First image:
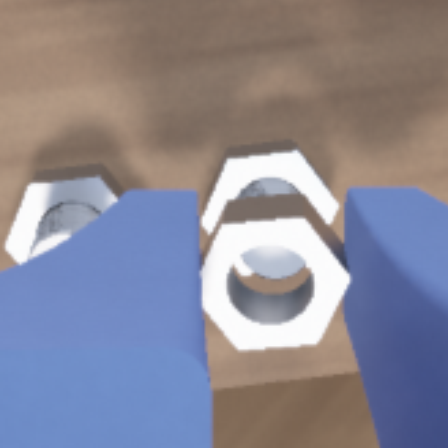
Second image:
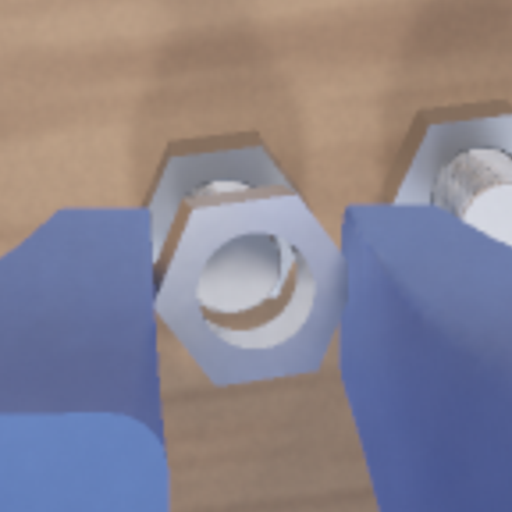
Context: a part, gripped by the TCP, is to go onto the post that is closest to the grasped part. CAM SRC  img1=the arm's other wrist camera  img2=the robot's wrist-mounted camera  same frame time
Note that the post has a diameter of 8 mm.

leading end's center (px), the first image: (272, 255)
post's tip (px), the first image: (276, 243)
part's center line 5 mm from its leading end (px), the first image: (270, 277)
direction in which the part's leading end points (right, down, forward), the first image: [0.06, -0.41, 0.91]
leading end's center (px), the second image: (242, 275)
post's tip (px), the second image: (231, 265)
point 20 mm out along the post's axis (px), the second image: (247, 349)
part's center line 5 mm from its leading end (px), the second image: (252, 286)
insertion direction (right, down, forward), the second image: [-0.03, -0.30, 0.95]
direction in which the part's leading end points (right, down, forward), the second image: [-0.12, -0.18, 0.98]
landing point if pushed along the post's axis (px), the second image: (239, 262)
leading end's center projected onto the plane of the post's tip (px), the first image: (270, 245)

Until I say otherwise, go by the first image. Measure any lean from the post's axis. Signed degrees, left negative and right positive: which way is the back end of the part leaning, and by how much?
-6°

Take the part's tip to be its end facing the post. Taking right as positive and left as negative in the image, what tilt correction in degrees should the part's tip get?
-6°

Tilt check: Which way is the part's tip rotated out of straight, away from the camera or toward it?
The tip is rotated 6° toward the camera.

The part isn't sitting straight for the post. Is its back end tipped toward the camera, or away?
Away

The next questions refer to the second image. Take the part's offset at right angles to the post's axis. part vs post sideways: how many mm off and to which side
0.6 mm, right

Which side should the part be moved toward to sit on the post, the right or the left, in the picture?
left
